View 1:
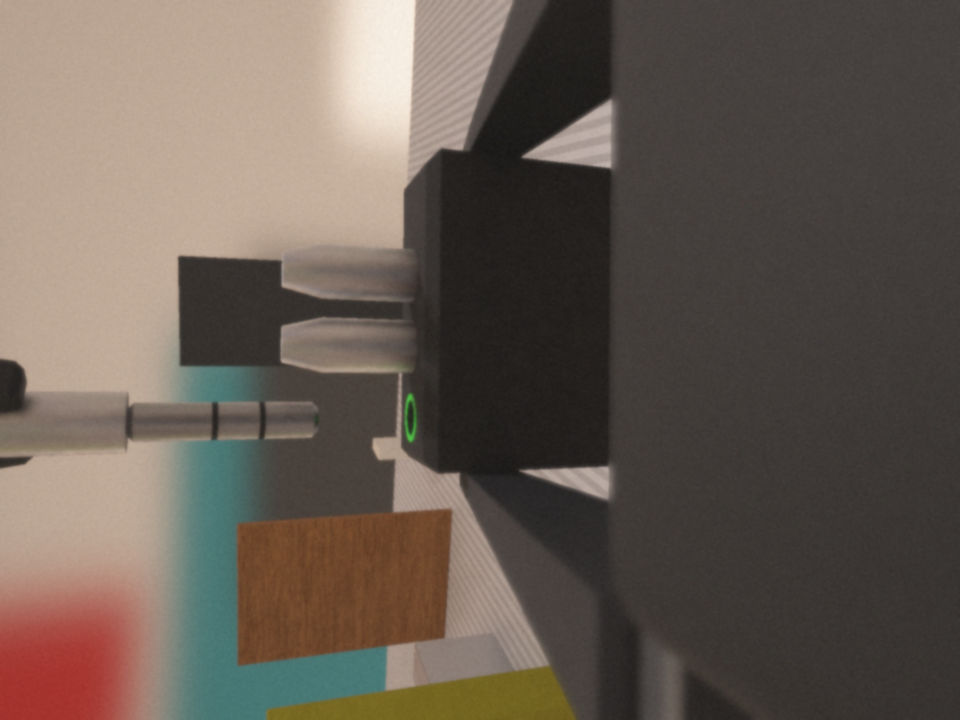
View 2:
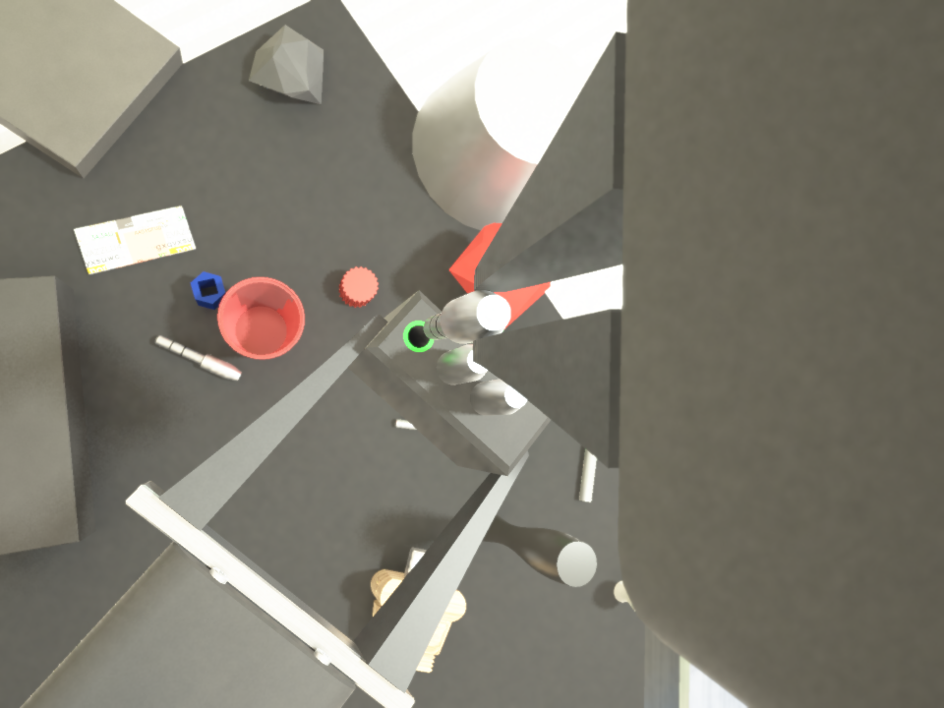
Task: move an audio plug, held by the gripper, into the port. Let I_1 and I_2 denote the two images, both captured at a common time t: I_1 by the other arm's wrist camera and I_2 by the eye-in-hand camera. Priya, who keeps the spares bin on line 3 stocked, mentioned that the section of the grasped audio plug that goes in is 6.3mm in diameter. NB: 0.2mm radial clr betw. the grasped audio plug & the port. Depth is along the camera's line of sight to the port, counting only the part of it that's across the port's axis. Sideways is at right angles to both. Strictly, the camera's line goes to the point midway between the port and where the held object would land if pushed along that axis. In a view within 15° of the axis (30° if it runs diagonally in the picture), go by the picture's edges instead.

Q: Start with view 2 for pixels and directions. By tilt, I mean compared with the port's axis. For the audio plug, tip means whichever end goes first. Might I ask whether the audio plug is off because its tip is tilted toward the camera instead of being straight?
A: No

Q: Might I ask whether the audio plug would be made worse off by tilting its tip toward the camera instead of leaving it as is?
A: No

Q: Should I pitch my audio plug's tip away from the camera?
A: No.

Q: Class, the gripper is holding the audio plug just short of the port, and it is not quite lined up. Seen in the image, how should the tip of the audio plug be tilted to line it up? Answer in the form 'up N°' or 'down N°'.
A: down 3°
